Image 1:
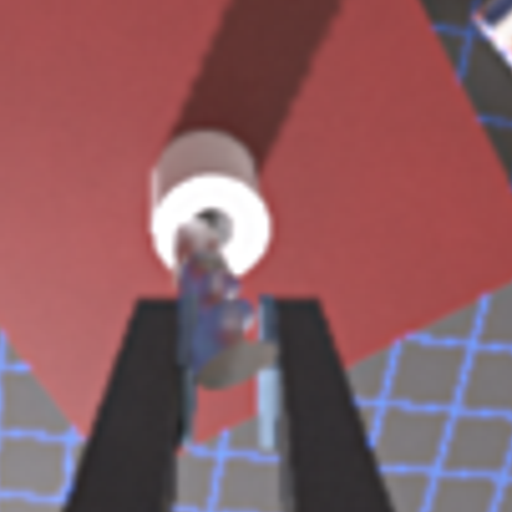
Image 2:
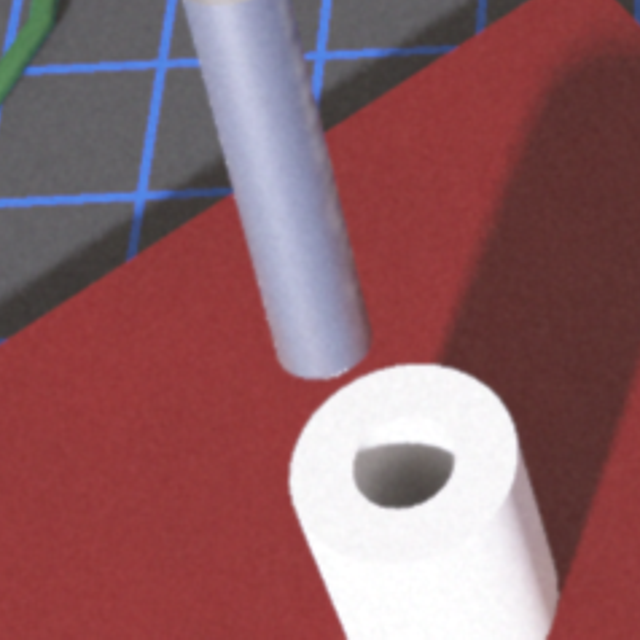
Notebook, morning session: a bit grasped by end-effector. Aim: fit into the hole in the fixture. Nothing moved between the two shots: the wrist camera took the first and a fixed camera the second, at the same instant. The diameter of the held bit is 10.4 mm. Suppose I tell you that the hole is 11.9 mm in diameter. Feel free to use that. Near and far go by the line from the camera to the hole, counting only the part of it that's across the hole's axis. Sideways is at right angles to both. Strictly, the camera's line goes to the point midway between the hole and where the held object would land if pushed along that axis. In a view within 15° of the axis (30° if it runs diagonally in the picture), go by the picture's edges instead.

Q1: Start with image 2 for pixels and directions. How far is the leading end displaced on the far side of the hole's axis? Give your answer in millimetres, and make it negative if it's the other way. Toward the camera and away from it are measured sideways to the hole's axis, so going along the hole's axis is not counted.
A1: 5.8
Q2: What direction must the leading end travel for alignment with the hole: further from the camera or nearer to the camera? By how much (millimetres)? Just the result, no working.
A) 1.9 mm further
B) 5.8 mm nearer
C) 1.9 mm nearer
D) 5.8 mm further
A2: B
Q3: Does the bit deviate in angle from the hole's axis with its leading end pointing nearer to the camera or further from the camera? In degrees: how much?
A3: 16° nearer
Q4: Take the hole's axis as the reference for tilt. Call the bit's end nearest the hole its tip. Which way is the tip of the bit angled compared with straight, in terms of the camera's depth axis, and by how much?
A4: Toward the camera, 16°
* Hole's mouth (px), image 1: (211, 229)
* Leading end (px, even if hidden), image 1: (192, 242)
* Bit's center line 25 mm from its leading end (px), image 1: (198, 258)
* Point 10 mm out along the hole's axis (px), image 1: (213, 247)
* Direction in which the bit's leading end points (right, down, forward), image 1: [-0.07, -0.23, 0.97]
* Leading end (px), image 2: (327, 352)
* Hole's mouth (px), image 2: (403, 463)
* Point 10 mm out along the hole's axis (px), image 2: (388, 418)
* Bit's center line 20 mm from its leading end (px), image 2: (291, 212)
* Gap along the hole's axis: 17.9 mm
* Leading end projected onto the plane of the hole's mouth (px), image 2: (357, 434)
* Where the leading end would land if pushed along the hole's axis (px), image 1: (189, 211)
